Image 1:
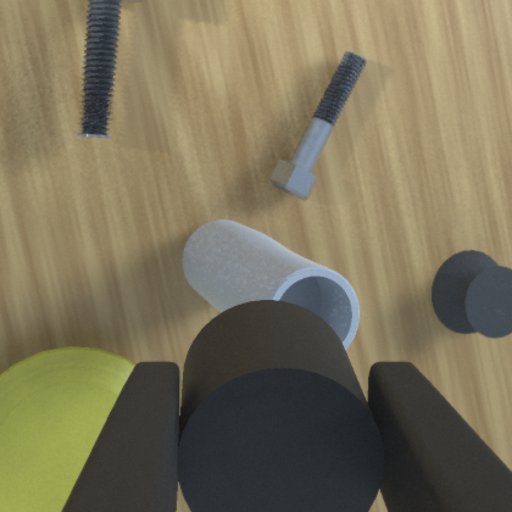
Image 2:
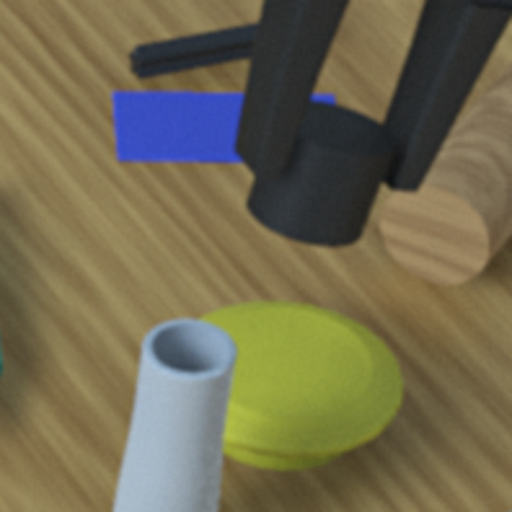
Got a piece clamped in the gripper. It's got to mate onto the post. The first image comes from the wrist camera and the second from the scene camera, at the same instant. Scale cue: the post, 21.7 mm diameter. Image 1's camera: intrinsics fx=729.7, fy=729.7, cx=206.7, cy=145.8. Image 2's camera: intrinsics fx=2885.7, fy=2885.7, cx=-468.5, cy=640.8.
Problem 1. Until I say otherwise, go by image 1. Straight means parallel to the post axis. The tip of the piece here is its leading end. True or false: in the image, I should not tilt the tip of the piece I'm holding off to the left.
False

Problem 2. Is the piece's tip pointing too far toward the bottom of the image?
No

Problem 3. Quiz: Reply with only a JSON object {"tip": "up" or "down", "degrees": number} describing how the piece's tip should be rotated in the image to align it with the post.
{"tip": "down", "degrees": 9}

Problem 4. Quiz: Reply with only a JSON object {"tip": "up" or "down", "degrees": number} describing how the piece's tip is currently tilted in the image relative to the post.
{"tip": "up", "degrees": 9}

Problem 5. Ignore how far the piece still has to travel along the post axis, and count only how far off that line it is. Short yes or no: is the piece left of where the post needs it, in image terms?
Yes

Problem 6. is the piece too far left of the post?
yes

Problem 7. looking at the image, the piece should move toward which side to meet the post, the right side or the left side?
the right side
